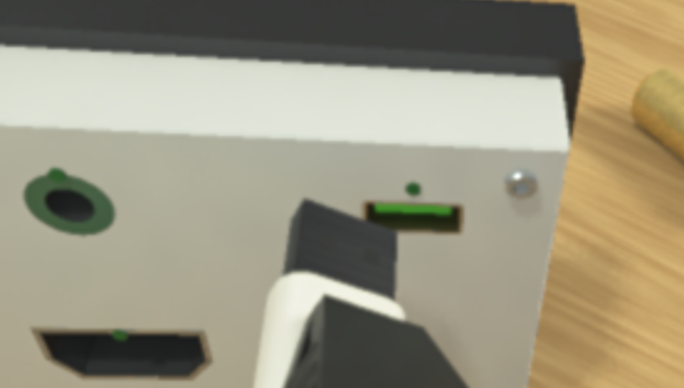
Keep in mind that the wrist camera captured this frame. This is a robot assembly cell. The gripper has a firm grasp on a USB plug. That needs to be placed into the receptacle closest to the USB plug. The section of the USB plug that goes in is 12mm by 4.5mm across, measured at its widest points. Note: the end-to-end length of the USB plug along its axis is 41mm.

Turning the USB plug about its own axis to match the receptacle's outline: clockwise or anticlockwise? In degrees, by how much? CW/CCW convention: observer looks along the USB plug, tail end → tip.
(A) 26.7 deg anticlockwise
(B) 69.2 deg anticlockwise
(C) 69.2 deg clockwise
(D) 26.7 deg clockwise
A

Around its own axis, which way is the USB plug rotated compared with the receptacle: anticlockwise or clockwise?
clockwise

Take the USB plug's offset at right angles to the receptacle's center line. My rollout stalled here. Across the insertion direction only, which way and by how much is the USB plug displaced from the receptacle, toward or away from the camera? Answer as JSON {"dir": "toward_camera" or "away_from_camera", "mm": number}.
{"dir": "toward_camera", "mm": 4.4}

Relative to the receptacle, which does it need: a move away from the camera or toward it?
away

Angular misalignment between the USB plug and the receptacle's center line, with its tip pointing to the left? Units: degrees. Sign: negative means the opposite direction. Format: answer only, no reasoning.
0.3

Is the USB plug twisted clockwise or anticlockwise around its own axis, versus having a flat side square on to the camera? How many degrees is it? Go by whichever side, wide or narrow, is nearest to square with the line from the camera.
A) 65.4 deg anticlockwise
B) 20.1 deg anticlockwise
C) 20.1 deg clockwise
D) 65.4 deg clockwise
C

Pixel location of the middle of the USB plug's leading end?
(345, 225)

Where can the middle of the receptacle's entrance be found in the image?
(413, 217)

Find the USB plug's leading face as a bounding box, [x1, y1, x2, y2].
[289, 195, 399, 252]

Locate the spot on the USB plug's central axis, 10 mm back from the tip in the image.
(339, 290)

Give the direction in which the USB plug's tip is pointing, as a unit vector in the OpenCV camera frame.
[-0.07, -0.79, 0.61]

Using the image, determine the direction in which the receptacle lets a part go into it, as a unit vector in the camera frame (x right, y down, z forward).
[-0.07, -0.77, 0.64]

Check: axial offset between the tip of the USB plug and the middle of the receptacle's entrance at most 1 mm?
no

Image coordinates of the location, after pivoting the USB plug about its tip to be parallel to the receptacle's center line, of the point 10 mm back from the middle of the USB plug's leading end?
(338, 288)

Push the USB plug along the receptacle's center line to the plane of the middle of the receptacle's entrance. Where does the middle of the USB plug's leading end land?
(349, 186)

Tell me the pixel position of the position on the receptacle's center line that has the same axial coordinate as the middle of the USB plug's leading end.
(412, 256)
